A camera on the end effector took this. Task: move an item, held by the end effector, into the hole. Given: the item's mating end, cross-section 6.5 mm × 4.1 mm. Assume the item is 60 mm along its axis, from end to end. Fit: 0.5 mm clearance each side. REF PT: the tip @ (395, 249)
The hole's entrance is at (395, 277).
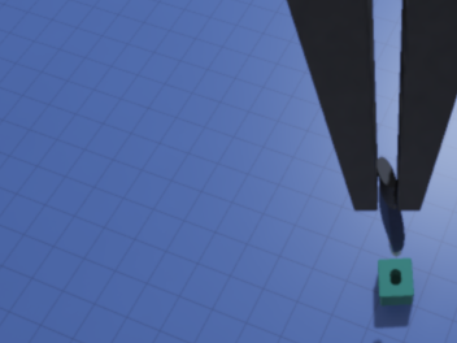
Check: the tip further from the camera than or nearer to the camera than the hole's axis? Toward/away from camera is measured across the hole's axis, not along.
Further

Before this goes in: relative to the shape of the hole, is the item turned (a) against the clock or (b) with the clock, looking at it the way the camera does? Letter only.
a

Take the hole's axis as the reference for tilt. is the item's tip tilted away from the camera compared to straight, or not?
yes

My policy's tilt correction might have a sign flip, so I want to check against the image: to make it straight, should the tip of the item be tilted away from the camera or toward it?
The tip should be tilted toward the camera.

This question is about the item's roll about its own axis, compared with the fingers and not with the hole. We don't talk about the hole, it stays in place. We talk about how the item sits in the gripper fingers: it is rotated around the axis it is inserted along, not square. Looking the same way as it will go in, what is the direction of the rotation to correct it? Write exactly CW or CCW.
CW

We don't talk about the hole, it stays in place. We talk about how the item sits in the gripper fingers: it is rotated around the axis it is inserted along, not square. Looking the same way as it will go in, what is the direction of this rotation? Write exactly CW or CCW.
CCW

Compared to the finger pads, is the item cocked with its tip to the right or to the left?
Right

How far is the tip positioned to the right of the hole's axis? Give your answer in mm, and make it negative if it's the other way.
-0.2
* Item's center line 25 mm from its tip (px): (392, 223)
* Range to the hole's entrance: 21.8 cm
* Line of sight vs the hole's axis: 19.1°
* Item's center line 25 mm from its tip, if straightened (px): (395, 221)
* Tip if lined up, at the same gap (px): (395, 256)
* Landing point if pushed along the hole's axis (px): (395, 270)
